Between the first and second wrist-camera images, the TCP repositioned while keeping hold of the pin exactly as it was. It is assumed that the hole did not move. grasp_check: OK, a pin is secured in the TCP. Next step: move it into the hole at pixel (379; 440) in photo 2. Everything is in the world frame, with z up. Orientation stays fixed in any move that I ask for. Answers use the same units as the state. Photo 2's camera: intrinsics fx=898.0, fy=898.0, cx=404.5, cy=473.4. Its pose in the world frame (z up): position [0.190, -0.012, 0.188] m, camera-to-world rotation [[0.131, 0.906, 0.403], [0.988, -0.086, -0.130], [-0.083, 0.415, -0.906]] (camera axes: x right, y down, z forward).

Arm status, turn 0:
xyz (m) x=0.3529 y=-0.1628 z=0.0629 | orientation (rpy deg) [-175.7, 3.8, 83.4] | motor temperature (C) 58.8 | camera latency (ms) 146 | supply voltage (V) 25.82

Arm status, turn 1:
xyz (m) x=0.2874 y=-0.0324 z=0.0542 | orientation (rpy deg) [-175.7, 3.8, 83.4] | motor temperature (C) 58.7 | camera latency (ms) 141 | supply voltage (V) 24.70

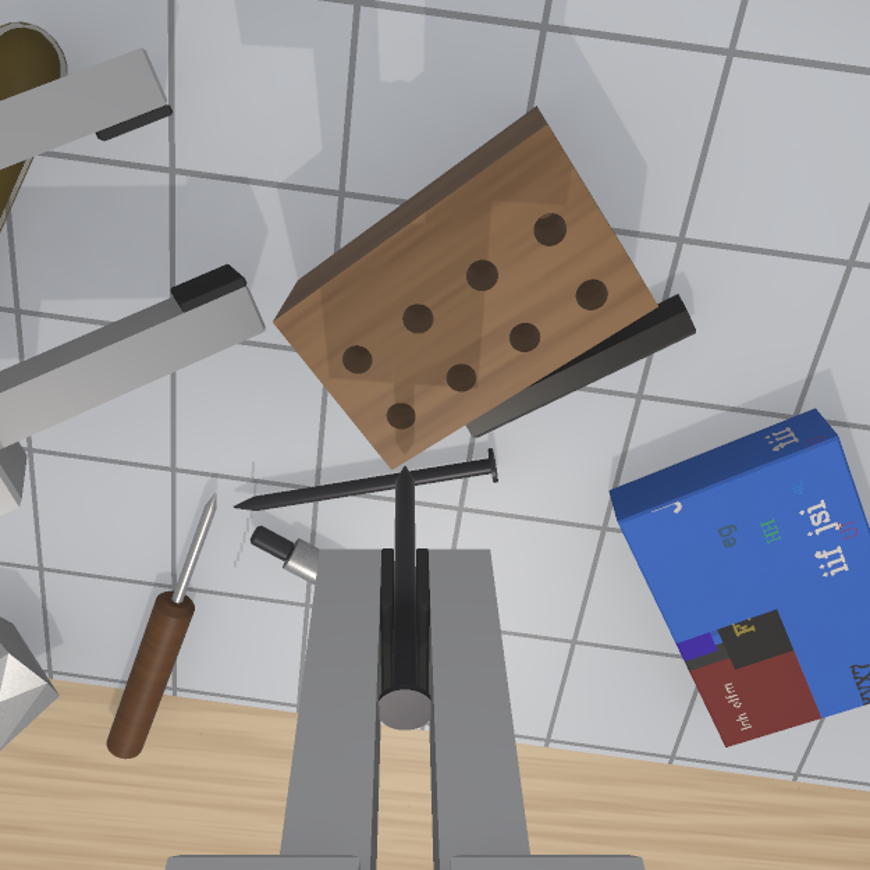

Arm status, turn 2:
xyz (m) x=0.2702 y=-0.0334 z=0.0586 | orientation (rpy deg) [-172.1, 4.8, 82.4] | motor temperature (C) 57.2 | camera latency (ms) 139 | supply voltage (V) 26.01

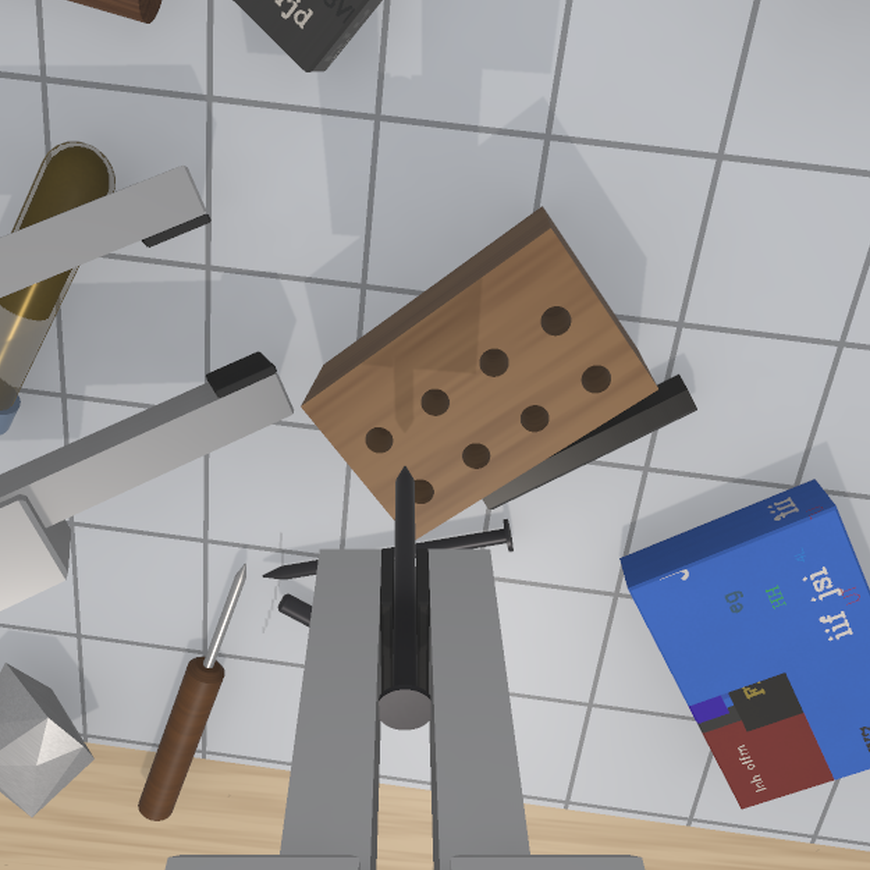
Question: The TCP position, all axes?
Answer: x=0.2702 y=-0.0334 z=0.0586
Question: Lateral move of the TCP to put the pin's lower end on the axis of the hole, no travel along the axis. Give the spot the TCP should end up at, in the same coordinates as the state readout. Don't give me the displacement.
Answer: x=0.2666 y=-0.0392 z=0.0586
